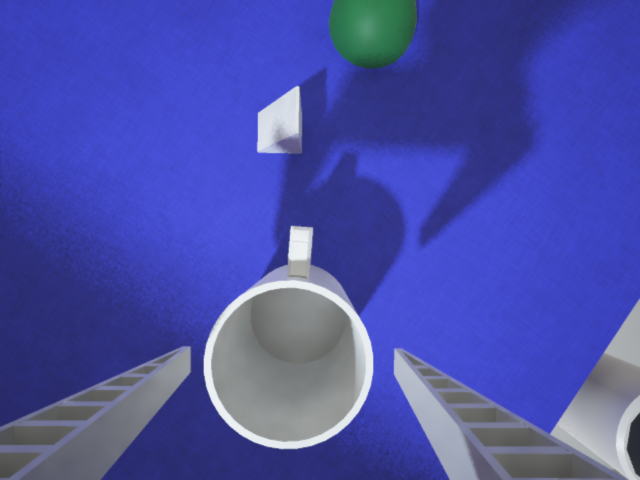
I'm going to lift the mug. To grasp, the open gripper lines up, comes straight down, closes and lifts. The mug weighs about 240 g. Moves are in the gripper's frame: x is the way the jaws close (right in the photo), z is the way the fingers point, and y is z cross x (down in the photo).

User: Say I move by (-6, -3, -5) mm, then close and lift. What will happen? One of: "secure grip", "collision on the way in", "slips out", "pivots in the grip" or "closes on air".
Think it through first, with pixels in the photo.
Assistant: Open fingertips: (175, 356) and (385, 358)
Their height above the table: 90 mm
Way in: clear.
The fingers overlap it by 3 mm from their tips.
Width at the pads: 83 mm
Once gripped, the pads press on it head-on.
Weight: about 240 g
Center of mass: (296, 321), 4 mm horizontally from the middle of where it's gripped
The pads can hold that.
Answer: secure grip

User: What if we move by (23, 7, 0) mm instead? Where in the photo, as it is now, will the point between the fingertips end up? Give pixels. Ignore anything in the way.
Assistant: (337, 373)

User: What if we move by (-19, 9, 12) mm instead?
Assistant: (260, 367)
